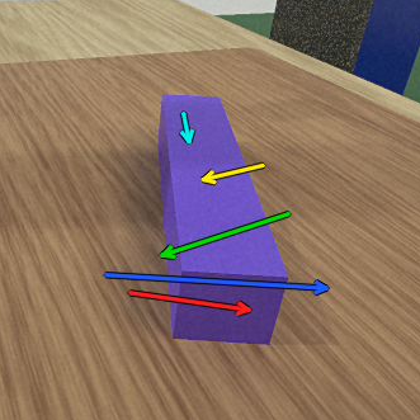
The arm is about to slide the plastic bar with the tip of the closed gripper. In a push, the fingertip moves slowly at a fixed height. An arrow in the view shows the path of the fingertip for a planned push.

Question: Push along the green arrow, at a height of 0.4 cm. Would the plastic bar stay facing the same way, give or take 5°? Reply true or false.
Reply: false
